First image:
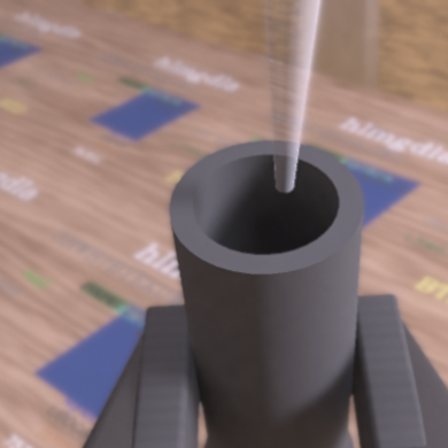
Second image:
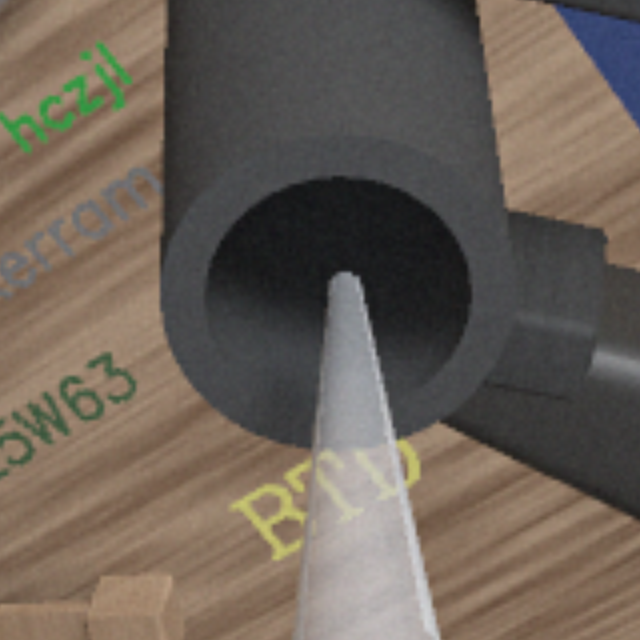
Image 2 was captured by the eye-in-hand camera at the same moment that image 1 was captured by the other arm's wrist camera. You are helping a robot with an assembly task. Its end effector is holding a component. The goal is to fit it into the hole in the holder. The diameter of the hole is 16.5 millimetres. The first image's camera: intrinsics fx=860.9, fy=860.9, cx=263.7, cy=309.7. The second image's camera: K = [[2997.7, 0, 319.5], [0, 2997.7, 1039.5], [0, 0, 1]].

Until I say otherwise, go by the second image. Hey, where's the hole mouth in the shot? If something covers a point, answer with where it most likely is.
[338, 299]
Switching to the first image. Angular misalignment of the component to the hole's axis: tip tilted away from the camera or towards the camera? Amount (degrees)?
1 deg towards
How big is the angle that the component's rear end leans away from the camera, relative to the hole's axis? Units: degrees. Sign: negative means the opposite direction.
1
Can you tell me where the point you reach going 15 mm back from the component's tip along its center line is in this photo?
[289, 68]
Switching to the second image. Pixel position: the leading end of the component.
[345, 286]
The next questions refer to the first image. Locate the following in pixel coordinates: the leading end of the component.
[284, 186]
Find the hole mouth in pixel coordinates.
[266, 202]
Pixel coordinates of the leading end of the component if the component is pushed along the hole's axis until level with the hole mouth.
[284, 201]
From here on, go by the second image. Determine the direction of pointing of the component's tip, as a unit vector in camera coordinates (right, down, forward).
[-0.02, -0.66, 0.75]
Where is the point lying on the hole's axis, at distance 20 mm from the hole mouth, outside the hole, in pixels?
[349, 483]
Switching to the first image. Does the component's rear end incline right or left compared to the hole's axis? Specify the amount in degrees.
3 deg right
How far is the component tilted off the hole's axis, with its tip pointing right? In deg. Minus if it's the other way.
-3
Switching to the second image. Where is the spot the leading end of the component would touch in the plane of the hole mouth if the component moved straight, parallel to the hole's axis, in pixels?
[343, 268]
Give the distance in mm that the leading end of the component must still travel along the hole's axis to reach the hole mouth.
2.1 mm
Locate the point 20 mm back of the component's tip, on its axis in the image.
[354, 456]
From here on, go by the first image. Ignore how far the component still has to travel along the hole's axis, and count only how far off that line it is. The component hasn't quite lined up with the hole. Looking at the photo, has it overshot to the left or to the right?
It has overshot to the right.
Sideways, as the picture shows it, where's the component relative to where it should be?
Too far right
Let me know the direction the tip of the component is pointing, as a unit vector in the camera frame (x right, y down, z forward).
[-0.01, 0.66, 0.75]
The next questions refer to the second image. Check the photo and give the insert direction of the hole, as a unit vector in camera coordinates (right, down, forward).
[-0.03, -0.70, 0.71]
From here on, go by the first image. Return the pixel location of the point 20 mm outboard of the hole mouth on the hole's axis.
[258, 45]
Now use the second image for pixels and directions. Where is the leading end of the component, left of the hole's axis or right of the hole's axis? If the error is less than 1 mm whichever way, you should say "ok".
ok
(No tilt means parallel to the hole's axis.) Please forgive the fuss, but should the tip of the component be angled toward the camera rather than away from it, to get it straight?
Yes
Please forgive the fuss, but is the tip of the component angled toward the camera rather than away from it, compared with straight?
No
